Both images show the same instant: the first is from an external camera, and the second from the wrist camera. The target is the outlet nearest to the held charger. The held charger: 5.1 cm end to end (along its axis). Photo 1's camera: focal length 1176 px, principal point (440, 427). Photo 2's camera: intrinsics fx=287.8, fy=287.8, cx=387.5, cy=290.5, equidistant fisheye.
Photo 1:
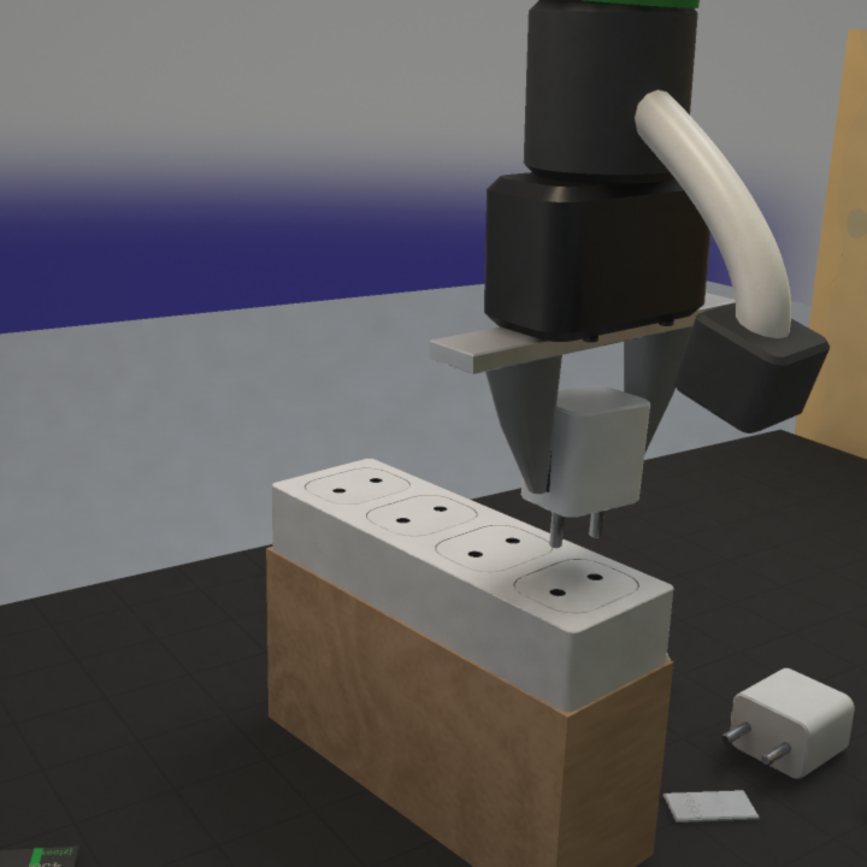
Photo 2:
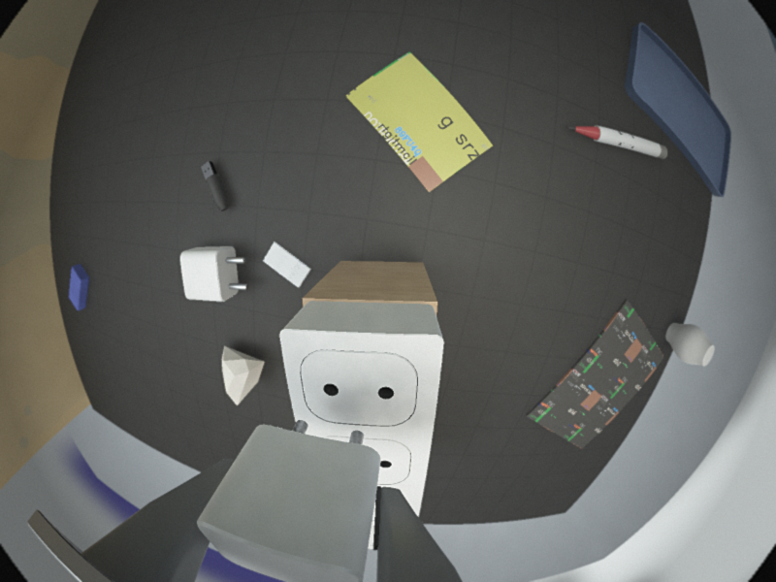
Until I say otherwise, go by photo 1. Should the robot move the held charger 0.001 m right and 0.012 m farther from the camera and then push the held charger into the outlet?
No. That move goes the wrong way. Twist the held charger 5° counterclockwise, as seen from its rear end. Shift the held charger 0.001 m right and 0.012 m closer to the camera. Then push it straight in.
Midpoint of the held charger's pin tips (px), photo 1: (575, 541)
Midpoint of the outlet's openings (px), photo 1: (576, 584)
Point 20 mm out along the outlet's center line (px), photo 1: (580, 529)
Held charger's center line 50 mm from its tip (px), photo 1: (590, 400)
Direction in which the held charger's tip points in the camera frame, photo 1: [-0.06, 0.96, 0.29]
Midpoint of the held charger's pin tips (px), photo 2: (329, 429)
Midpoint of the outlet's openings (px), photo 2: (358, 391)
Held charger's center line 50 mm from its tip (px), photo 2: (279, 567)
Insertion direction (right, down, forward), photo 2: [0.04, -0.29, 0.96]
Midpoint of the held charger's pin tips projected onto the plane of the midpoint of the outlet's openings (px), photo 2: (335, 409)
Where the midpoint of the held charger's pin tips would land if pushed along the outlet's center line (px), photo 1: (573, 569)
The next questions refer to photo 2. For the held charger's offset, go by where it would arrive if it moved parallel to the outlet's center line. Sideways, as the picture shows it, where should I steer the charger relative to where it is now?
Further right
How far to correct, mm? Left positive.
-6 mm
